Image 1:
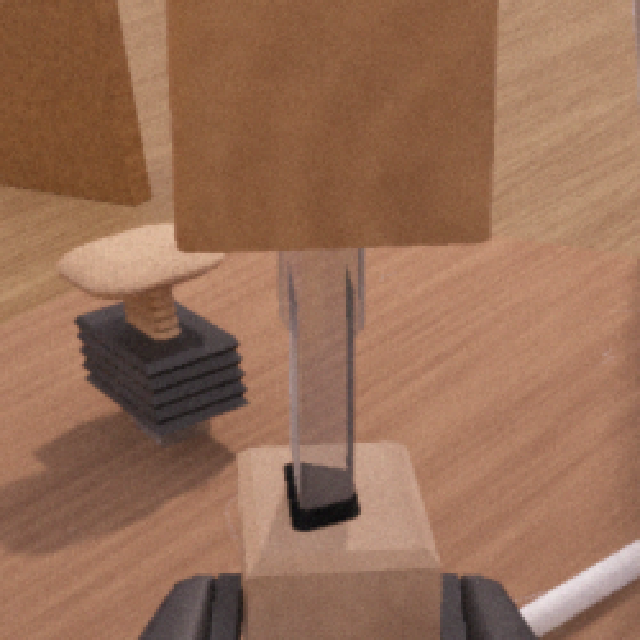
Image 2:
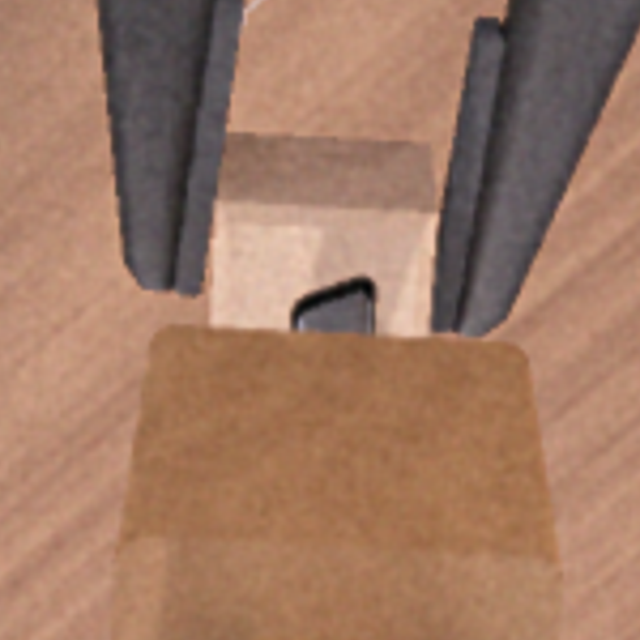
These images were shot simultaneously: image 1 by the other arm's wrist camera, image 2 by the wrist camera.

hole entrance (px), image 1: [322, 494]
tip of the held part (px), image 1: [322, 478]
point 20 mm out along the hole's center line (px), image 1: [321, 281]
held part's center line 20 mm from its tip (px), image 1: [321, 263]
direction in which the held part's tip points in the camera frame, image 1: [0.00, 0.93, 0.36]
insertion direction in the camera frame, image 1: [0.00, 0.93, 0.36]
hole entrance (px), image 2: [330, 355]
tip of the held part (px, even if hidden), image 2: [330, 362]
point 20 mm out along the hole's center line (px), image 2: [328, 474]
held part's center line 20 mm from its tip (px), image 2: [329, 482]
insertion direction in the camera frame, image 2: [0.01, -0.34, 0.94]
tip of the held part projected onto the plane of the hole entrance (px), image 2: [330, 353]
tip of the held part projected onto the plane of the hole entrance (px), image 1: [322, 495]
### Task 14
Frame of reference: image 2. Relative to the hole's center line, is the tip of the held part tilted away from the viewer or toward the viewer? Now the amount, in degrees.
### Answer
0.0°
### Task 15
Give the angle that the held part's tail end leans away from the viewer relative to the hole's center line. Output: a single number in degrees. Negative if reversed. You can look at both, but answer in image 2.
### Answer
0.0
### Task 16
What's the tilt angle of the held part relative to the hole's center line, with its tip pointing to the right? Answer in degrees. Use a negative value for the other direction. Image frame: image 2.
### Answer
-0.2
